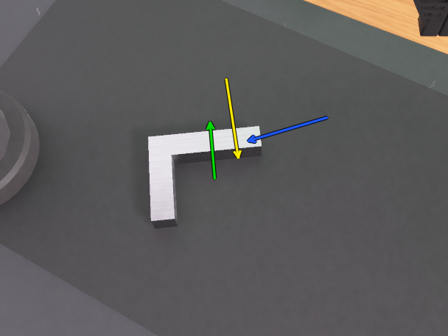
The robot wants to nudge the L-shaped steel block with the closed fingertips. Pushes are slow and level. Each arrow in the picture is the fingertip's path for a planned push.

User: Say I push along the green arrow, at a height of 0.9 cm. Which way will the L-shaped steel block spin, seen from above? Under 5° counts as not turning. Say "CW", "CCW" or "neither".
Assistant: CCW
